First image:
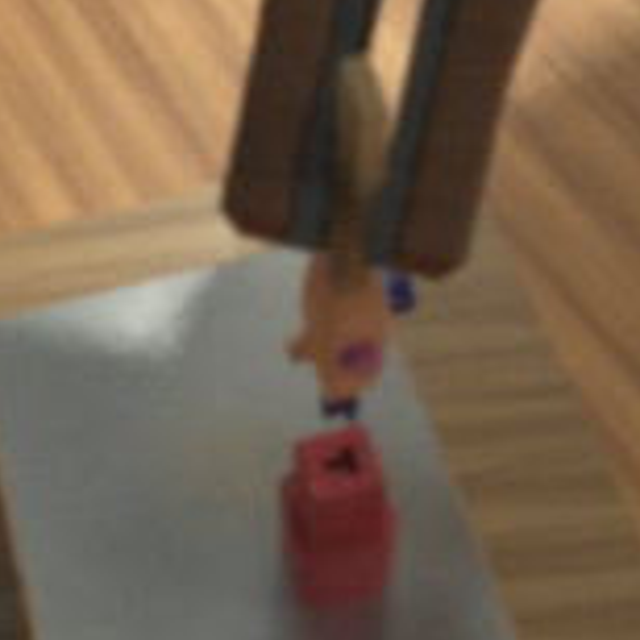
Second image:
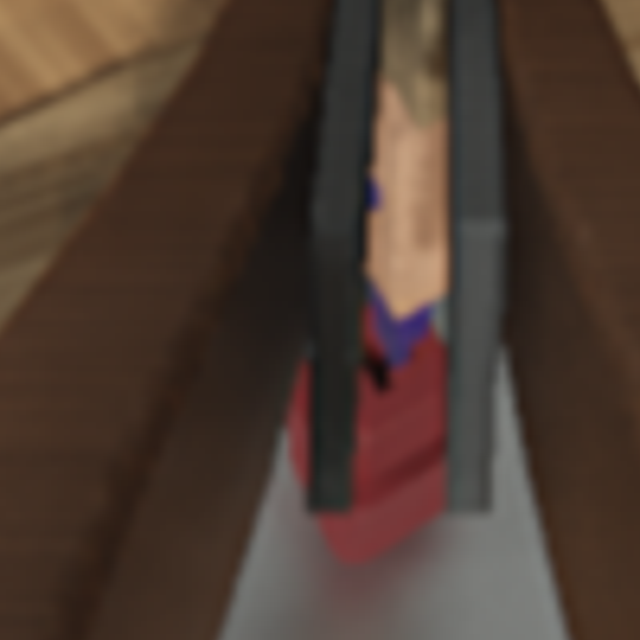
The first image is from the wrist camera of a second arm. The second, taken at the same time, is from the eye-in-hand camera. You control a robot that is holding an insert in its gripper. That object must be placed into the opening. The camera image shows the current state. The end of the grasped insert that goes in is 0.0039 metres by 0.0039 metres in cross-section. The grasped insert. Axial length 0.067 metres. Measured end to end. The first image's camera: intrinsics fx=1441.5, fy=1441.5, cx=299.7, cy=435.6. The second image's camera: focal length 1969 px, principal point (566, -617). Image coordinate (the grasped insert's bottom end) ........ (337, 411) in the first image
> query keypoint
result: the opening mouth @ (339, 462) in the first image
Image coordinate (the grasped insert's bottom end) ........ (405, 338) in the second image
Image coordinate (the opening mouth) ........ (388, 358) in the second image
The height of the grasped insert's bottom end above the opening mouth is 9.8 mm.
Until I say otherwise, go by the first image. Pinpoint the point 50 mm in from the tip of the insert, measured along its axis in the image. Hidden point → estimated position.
(355, 196)
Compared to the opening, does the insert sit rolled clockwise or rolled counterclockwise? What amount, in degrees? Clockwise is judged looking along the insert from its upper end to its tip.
Hard to tell from this view: somewhere between 9.0° clockwise and 23.0° counterclockwise. A closer look or another angle would help.
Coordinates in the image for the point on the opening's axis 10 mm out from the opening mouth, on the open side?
(341, 423)
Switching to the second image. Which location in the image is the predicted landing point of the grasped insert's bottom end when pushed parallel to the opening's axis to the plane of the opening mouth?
(398, 378)
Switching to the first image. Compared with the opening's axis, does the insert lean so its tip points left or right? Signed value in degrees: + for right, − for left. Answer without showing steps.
-1.0
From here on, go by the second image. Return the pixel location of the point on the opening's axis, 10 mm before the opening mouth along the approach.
(394, 317)
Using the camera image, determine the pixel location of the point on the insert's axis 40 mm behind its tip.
(414, 67)
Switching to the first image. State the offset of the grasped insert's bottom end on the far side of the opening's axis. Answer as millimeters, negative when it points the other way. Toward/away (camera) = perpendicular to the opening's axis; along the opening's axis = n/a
1.8
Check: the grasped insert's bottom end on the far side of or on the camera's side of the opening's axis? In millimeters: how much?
Far side, 1.8 mm
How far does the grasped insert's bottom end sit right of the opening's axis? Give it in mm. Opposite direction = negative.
-0.6
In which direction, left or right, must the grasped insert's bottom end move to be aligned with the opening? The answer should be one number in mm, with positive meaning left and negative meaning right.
-0.6
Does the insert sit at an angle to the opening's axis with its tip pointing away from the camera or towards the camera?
Away
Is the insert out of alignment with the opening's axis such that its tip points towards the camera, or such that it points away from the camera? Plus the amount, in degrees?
Away, 7.3°
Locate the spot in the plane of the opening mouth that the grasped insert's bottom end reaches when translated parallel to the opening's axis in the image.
(335, 450)
